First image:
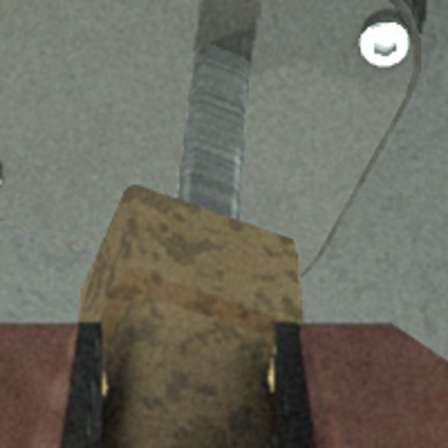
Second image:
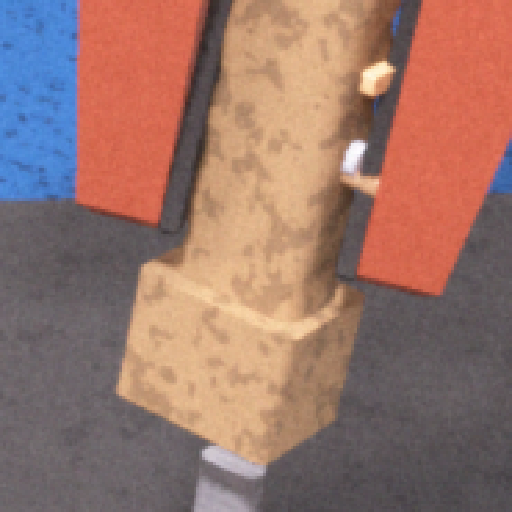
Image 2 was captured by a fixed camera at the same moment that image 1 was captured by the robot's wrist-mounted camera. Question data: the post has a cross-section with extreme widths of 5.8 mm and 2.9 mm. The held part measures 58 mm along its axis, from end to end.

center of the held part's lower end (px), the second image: [226, 407]
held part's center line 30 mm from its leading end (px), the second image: [299, 77]
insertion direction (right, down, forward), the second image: [-0.10, 0.84, 0.54]
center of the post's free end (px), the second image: [233, 461]
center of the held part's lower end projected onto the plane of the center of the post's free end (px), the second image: [218, 461]

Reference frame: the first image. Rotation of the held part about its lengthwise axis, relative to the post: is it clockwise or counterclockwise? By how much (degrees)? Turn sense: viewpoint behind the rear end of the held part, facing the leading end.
0°

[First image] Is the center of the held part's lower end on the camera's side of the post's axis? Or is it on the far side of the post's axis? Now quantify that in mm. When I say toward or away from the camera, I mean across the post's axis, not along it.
far side, 0.6 mm

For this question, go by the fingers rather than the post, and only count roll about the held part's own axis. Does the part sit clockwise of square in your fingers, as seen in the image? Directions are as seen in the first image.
Yes

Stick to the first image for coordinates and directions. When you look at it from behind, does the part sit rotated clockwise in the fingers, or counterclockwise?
clockwise
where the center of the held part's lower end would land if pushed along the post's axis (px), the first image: [191, 231]
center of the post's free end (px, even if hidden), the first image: [206, 227]
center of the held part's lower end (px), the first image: [187, 267]

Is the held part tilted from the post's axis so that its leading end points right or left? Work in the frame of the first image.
left

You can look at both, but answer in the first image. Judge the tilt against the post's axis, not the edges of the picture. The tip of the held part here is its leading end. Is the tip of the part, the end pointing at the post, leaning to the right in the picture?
No

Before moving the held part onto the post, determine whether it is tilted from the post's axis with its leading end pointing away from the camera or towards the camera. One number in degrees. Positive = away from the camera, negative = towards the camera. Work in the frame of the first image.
1
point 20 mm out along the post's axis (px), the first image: [192, 377]
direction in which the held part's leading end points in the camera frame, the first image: [0.00, -0.62, 0.79]
